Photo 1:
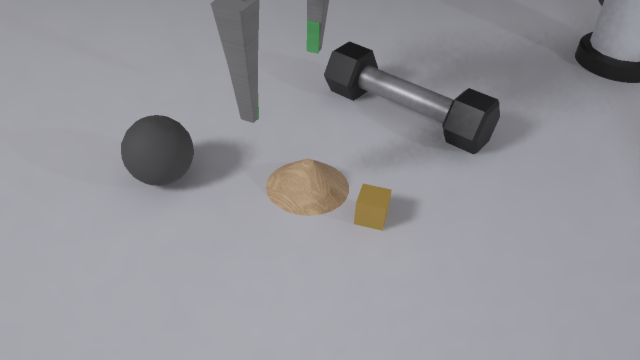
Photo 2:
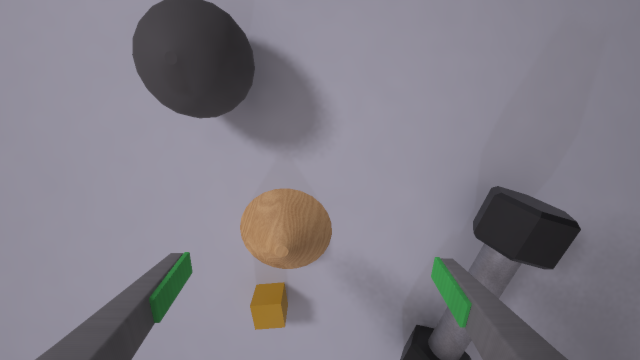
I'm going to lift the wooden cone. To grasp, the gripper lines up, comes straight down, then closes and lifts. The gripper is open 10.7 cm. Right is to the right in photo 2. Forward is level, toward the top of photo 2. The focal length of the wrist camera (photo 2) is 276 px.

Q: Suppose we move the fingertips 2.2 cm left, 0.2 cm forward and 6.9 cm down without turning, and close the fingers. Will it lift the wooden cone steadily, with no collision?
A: No.

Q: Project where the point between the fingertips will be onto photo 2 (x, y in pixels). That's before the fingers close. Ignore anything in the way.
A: [282, 197]

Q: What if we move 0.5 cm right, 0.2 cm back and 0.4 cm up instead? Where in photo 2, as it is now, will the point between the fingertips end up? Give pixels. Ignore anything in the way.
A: [325, 274]

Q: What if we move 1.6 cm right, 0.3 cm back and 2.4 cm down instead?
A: [343, 240]

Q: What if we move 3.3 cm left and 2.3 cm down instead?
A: [250, 237]

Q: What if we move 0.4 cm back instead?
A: [313, 271]
